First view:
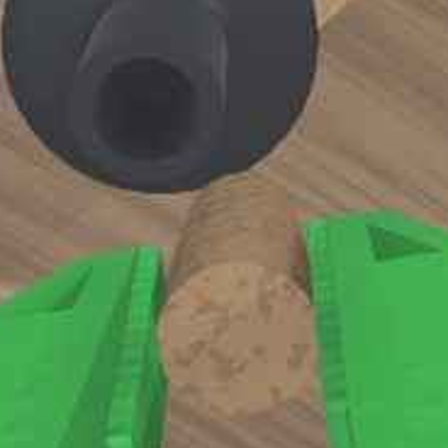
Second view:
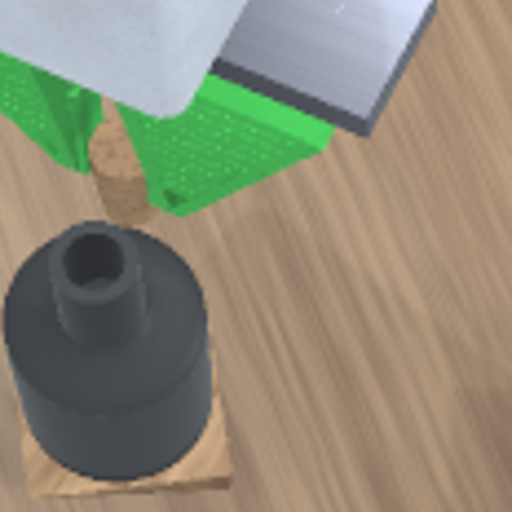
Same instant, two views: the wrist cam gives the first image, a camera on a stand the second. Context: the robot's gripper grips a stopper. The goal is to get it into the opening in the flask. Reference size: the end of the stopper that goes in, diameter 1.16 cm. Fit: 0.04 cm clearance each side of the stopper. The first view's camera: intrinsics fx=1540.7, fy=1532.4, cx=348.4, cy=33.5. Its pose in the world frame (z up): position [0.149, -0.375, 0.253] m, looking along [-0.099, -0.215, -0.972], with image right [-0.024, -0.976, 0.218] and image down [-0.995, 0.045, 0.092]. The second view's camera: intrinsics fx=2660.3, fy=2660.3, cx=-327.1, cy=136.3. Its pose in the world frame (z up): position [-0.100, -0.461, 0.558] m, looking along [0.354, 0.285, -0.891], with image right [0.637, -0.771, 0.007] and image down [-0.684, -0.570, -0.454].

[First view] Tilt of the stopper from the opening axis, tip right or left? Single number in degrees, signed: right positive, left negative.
+0.4

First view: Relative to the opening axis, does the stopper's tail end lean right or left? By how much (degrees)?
left, 0.4 degrees

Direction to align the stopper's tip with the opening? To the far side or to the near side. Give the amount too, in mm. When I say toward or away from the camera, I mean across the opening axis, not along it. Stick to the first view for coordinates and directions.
far side, 2.5 mm

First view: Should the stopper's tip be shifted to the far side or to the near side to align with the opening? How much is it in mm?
far side, 2.5 mm

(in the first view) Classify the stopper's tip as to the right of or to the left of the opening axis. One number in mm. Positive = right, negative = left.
+10.9

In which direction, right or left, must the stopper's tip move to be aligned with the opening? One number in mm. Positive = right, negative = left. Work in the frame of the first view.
-10.9
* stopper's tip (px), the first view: (242, 226)
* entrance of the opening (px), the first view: (146, 109)
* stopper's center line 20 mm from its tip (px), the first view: (239, 319)
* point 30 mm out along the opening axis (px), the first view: (125, 200)
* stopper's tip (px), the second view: (131, 203)
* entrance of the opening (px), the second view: (93, 261)
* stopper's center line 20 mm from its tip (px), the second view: (124, 156)
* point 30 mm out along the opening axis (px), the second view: (82, 198)
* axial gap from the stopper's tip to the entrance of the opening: 40.1 mm
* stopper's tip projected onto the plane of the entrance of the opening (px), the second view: (142, 287)
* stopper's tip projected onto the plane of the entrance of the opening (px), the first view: (243, 100)
